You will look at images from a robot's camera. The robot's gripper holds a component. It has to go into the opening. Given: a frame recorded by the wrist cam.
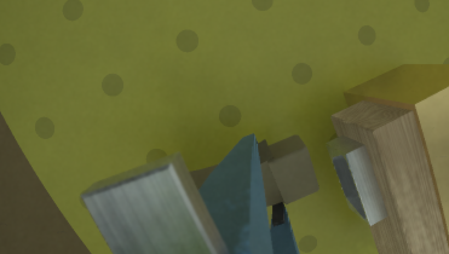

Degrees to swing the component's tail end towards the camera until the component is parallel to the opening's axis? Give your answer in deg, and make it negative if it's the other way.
5

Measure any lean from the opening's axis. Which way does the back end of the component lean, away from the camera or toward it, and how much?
Away from the camera, 5 degrees.

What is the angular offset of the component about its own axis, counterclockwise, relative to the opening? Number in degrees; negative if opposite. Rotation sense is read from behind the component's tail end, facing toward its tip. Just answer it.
-28

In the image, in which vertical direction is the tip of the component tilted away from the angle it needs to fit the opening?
Down

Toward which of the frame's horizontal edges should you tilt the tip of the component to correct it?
Toward the top edge

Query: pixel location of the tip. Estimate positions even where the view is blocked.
(307, 158)

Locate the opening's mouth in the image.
(347, 184)

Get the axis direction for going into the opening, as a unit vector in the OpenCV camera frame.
[0.90, -0.38, 0.21]

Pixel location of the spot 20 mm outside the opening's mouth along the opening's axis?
(308, 203)

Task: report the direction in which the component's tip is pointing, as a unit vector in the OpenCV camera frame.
[0.92, -0.37, 0.11]

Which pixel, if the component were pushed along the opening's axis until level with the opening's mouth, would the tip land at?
(330, 148)

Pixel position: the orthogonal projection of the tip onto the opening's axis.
(325, 195)
